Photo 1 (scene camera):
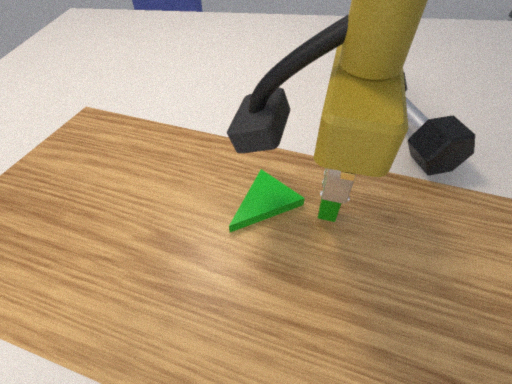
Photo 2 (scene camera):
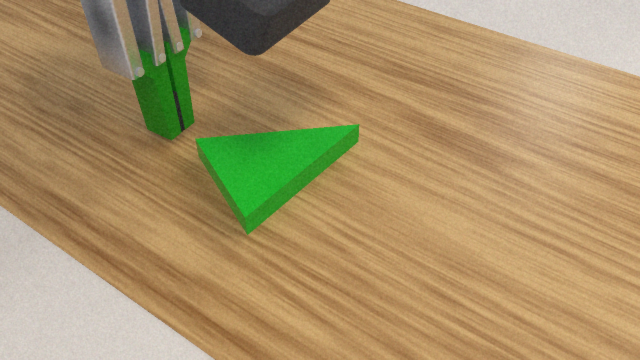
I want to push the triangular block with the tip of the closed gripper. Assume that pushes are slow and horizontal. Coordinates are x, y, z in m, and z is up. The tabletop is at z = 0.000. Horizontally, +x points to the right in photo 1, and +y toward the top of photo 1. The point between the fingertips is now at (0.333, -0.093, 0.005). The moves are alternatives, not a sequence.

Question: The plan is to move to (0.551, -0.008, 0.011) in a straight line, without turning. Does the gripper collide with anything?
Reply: Yes

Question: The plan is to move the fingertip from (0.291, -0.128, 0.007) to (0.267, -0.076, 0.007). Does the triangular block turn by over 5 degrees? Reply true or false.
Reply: false

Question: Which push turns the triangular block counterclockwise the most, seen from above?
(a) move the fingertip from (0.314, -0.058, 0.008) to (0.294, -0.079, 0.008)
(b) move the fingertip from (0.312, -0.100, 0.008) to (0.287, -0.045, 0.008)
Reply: (b)

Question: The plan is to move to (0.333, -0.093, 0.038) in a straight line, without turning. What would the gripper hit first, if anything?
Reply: Nothing

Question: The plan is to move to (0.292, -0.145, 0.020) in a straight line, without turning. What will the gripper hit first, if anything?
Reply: Nothing

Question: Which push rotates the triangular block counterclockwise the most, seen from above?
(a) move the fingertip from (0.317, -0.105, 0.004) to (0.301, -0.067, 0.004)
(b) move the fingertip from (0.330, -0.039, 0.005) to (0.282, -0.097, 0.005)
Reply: (a)

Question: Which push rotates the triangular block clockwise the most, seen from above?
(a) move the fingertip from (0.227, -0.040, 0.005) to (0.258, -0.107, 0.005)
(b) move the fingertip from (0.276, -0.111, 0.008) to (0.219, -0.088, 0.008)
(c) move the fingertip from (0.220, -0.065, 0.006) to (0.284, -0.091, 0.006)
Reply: (b)
